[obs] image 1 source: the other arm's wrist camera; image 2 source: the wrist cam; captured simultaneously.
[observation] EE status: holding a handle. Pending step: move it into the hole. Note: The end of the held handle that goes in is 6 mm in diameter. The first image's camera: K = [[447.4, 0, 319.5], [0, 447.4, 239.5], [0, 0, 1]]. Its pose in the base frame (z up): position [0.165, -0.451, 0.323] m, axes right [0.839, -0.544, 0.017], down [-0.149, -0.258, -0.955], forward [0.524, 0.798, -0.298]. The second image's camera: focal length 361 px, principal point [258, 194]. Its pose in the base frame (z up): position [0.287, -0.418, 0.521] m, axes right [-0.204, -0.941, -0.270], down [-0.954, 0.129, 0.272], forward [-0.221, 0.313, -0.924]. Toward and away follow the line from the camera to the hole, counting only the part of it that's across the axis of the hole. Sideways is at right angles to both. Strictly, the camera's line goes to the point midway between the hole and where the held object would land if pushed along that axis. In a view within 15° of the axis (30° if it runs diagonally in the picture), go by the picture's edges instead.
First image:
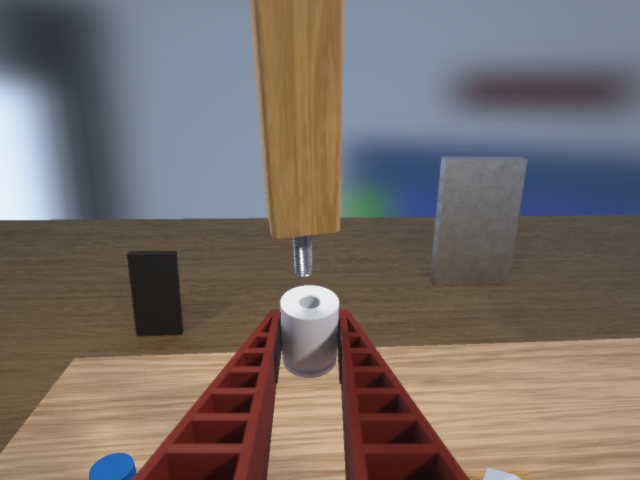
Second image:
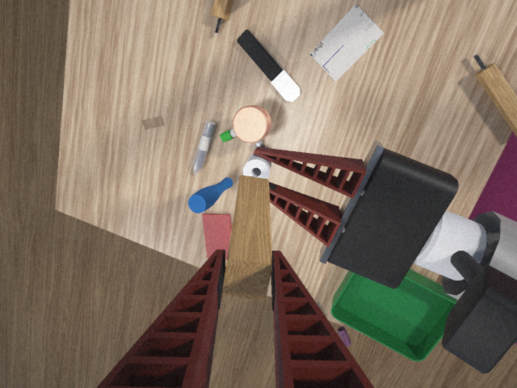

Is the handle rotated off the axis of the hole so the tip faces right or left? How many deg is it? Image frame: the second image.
Left, 6.3°

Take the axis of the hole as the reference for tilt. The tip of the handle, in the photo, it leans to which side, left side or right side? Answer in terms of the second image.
left

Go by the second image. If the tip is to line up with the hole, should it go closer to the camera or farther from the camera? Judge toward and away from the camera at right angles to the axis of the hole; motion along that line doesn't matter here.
Closer

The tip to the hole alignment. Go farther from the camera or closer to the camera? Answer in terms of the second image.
Closer

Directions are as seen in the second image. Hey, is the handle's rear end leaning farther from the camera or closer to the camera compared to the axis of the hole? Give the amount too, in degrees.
Farther, 1.1°

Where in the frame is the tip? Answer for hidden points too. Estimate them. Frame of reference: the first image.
[303, 271]

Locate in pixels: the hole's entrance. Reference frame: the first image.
[309, 301]

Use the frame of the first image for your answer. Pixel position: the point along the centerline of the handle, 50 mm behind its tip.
[298, 129]

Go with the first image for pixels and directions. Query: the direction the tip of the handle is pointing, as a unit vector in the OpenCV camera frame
[0.01, 0.83, 0.56]

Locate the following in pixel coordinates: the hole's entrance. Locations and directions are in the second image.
[256, 172]

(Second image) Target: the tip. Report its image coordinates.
[253, 179]

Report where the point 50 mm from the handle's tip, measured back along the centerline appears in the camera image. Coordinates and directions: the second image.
[251, 208]

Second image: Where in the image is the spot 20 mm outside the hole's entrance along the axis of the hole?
[253, 180]

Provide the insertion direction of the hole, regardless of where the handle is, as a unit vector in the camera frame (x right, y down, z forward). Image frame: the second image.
[0.10, -0.34, 0.93]

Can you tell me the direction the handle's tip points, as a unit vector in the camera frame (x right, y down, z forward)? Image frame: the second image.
[0.01, -0.40, 0.92]

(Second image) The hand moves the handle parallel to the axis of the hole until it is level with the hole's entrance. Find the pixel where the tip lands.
[254, 174]

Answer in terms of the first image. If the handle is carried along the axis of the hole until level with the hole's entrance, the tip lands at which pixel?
[303, 301]

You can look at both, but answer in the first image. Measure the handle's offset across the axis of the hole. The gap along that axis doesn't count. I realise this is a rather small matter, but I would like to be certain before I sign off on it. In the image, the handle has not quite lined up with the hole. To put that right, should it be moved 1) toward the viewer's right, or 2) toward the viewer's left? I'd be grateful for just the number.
1

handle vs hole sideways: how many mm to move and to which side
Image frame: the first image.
2 mm, right
